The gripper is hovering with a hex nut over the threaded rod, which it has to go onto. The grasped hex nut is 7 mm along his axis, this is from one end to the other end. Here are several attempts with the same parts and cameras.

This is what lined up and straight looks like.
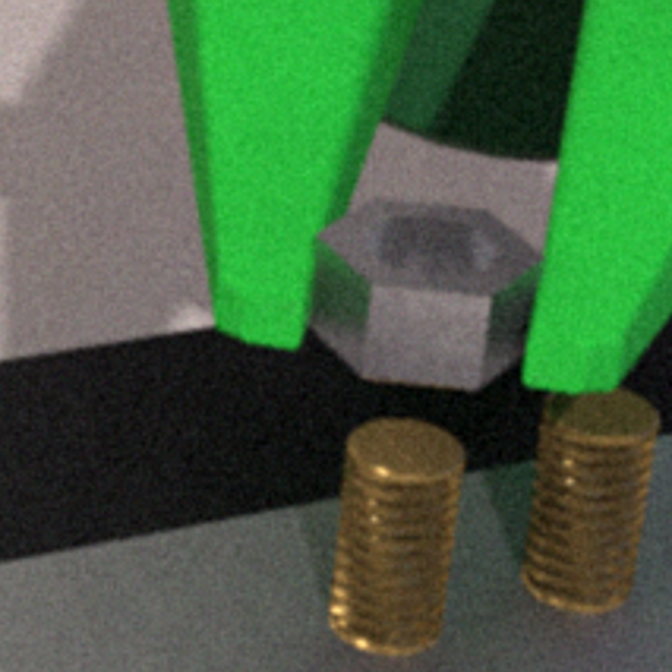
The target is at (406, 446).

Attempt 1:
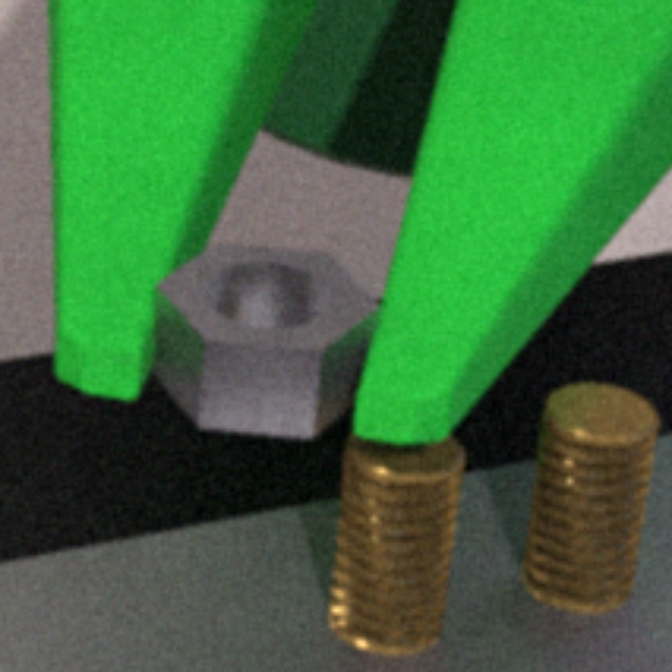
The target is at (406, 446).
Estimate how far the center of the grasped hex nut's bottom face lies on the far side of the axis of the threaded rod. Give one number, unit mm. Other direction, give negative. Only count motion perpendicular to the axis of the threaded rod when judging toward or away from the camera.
1

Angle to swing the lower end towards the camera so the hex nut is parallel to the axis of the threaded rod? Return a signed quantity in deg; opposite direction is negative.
3

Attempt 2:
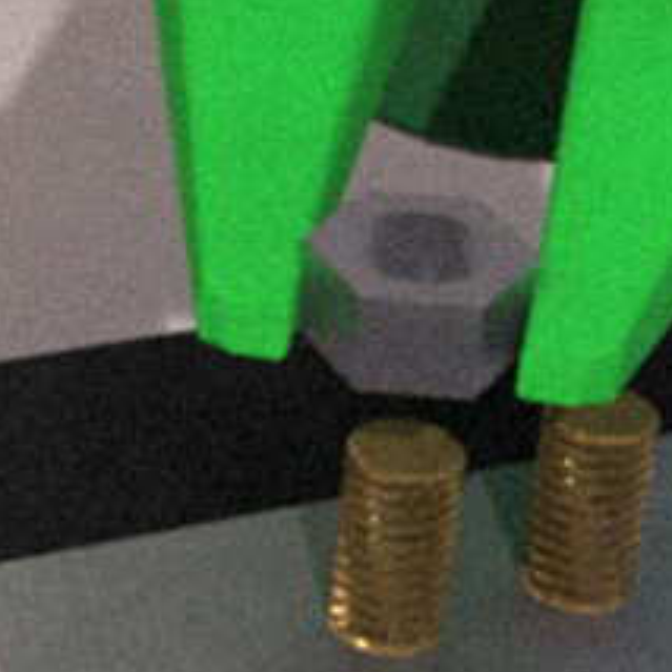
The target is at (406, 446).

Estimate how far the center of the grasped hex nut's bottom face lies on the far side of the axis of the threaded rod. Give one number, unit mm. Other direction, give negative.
-6

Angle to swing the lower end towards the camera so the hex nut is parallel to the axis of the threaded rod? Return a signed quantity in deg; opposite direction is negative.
5

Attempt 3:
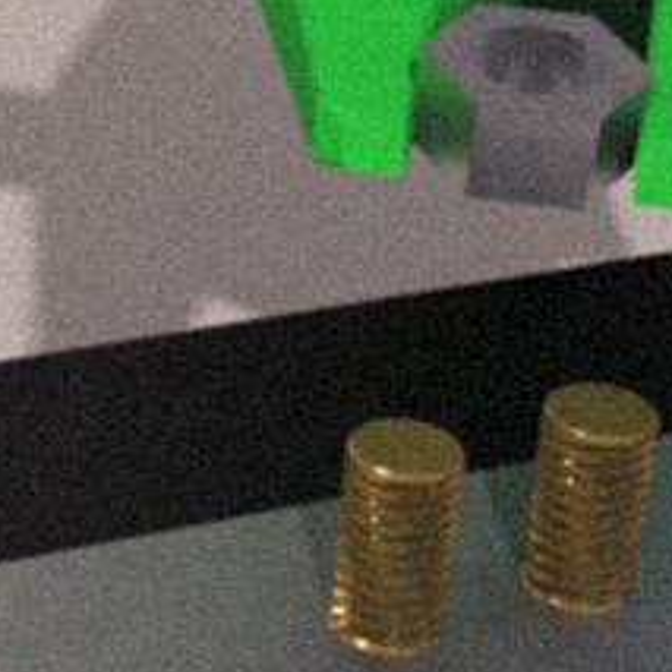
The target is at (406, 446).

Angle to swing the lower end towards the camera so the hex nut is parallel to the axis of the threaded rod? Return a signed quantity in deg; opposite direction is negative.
7

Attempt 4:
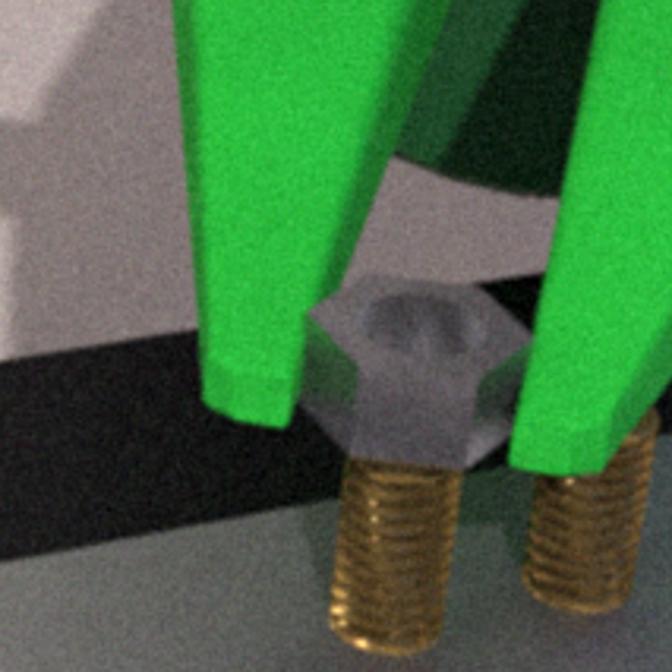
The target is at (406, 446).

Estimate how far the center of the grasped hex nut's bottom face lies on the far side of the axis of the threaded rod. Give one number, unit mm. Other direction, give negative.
-1

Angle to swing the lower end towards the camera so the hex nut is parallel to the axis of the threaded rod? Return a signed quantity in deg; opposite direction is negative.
0

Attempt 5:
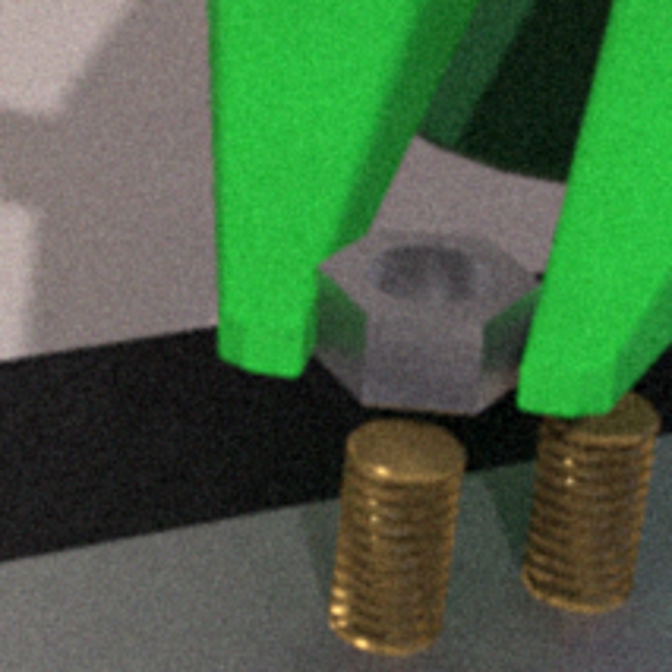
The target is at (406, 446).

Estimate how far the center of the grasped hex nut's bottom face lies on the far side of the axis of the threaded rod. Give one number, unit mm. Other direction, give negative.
4

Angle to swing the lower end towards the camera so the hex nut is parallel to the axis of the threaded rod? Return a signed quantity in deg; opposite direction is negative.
0

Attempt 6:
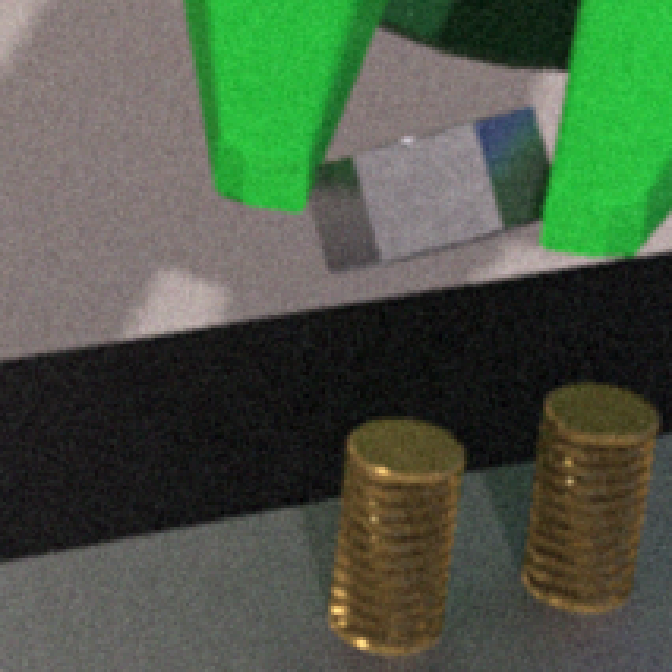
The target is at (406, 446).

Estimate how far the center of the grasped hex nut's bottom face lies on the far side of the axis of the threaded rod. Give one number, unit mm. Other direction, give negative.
-8

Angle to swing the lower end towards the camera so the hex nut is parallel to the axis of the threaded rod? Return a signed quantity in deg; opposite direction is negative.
-23

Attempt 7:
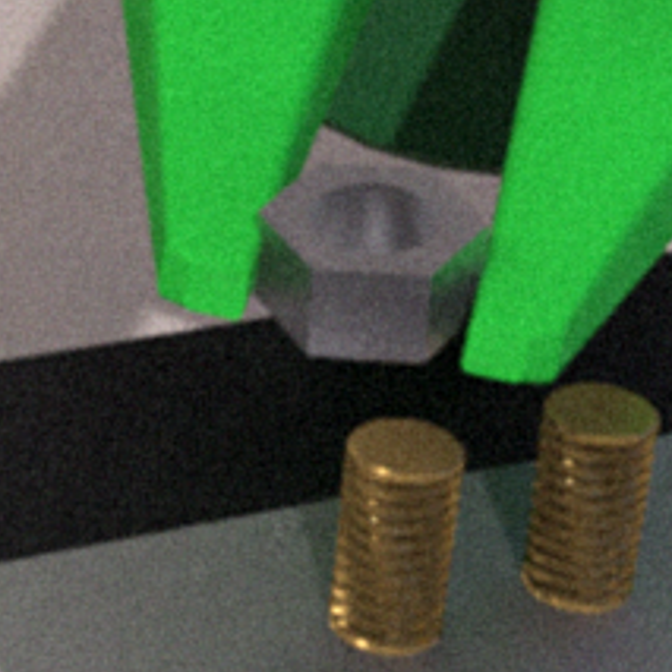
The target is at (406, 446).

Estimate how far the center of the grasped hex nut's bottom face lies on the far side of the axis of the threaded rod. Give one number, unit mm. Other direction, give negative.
0

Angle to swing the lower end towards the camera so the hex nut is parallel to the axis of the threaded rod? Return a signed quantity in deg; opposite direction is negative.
7
